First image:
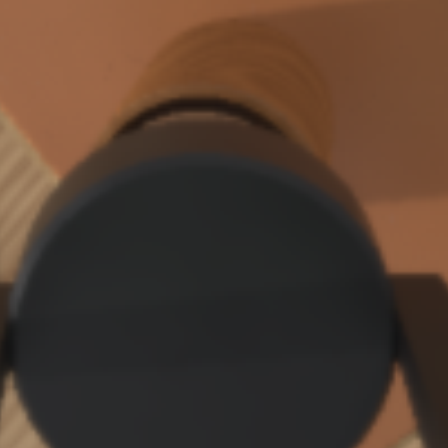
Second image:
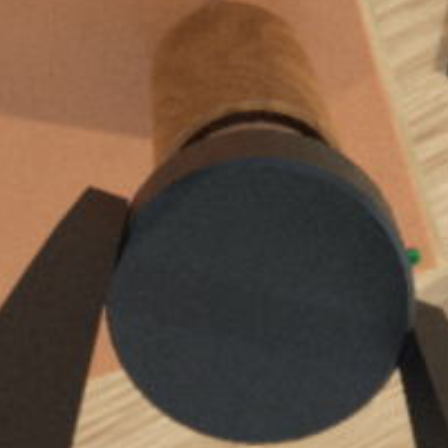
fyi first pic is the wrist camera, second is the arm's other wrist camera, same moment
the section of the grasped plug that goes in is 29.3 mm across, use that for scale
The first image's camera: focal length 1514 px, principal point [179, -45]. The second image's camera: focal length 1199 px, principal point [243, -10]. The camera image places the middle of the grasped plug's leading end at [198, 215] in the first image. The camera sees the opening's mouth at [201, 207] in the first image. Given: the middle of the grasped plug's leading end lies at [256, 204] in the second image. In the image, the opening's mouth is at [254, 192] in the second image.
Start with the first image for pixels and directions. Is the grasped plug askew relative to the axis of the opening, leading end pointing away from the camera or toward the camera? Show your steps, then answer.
Leading end at [198, 215]
30 mm back along its center line: [202, 318]
If it were straight, that would be at [168, 298]
The difference has a component of 8.0 px away from the camera
At about 8.87 px/mm, that's 8.0 / 8.87 = 0.9 mm
Its tail end leans asin(0.9 / 30) = 2° that way, so its leading end points toward the camera
=> toward
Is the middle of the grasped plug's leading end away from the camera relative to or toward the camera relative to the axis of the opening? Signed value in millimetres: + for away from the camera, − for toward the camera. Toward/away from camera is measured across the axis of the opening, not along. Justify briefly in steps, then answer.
The first image: leading end at [198, 215], opening at [201, 207]
The second image: leading end at [256, 204], opening at [254, 192]
Let g be the gap along the axis, d the offset away from the first image's camera, and s the offset to the right in the first image
s ≈ 0.0 mm
In the first image it looks 1.1 mm out along the axis: 0.3 g + 0.95 d = 1.1
In the second image it looks 1.9 mm out along the axis: 0.47 g - 0.55 d - 0.69 s = 1.9
Solving: g = 3.9 mm, d = -0.1 mm
=> -0.1
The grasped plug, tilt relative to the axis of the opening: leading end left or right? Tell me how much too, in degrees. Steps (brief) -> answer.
Leading end at [198, 215]
30 mm back along its center line: [202, 318]
If it were straight, that would be at [168, 298]
The difference has a component of 38.4 px right
At about 9.34 px/mm, that's 38.4 / 9.34 = 4.1 mm
Its tail end leans asin(4.1 / 30) = 8° that way, so its leading end points left
=> 8° left
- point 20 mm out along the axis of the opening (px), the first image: [183, 257]
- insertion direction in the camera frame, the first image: [0.12, -0.13, 0.98]
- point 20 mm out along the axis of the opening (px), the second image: [267, 256]
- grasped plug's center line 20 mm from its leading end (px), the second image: [258, 256]
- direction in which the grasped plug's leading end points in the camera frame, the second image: [0.00, -0.20, 0.98]
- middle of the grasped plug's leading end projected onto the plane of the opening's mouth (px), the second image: [254, 193]
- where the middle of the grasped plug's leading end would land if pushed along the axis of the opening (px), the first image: [201, 206]
